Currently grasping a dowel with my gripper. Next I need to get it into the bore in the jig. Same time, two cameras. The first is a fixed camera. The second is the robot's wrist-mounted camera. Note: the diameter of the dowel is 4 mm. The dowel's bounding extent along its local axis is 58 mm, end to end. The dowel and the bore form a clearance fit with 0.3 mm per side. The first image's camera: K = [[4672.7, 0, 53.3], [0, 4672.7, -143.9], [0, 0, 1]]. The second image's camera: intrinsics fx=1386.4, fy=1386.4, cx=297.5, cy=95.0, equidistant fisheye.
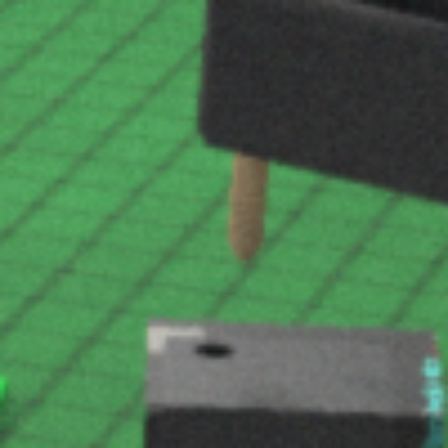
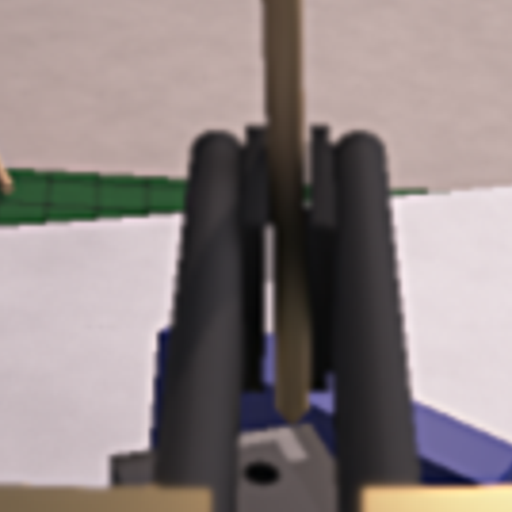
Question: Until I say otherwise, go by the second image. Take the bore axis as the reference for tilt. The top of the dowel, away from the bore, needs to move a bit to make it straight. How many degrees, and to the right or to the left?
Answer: 7.2° to the right

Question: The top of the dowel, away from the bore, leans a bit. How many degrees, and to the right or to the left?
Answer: 7.2° to the left

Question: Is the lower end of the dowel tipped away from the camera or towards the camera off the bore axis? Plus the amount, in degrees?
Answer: Away, 5.4°

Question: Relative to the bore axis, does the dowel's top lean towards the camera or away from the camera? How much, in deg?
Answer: Towards, 5.4°

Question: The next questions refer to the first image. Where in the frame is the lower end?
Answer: (243, 259)

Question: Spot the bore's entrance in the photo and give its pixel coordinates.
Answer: (214, 350)

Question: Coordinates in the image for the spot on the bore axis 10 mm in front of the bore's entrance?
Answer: (217, 268)

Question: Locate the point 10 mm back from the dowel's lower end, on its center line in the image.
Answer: (250, 181)

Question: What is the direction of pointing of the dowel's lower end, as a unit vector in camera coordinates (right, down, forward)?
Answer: [-0.05, 0.91, 0.41]

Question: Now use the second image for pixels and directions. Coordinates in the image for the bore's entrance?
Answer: (261, 473)

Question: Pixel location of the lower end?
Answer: (292, 419)

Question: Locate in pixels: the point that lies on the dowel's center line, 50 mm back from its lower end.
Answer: (282, 35)

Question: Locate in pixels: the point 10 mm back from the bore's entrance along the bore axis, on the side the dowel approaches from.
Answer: (270, 410)

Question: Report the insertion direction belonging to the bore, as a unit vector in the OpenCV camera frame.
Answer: [-0.11, 0.90, 0.42]

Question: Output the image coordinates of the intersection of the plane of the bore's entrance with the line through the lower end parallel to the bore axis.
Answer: (282, 486)

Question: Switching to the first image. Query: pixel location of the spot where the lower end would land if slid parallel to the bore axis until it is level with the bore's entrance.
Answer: (240, 346)

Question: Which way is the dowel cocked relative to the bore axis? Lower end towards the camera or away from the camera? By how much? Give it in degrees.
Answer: Away, 8.8°

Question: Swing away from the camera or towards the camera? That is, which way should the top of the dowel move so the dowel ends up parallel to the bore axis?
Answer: Away
